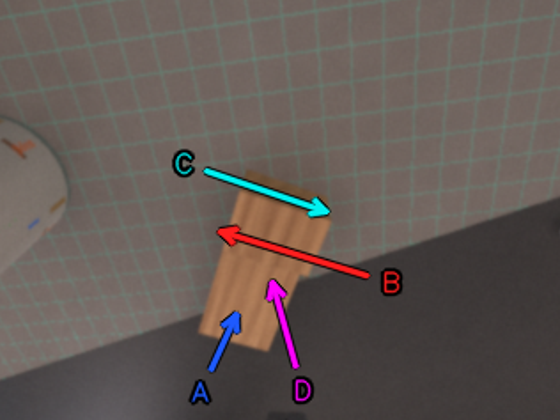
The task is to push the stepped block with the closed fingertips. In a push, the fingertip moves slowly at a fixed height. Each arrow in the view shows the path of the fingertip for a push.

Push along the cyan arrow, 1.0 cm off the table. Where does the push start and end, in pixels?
From [206, 171] to [326, 211]

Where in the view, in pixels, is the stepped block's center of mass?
[264, 255]

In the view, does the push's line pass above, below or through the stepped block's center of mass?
Above it

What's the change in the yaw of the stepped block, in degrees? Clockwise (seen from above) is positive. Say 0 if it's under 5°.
47
